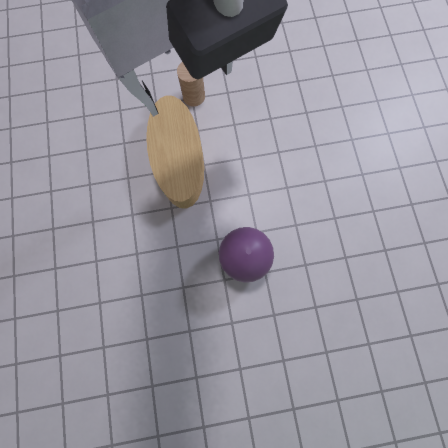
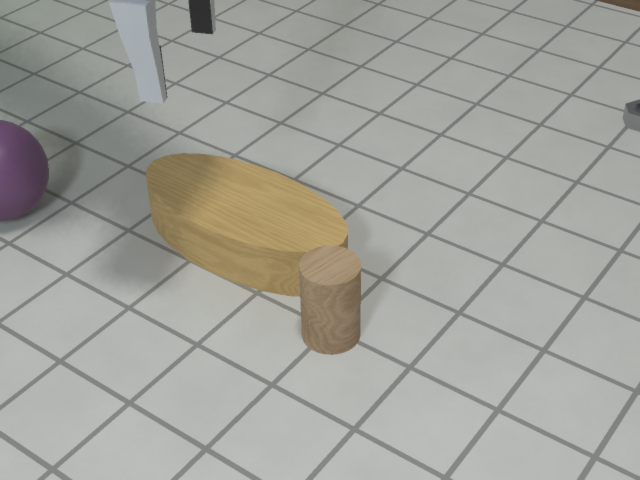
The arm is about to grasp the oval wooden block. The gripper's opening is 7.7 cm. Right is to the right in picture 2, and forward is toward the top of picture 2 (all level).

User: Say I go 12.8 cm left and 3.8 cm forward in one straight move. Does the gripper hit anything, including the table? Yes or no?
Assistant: No
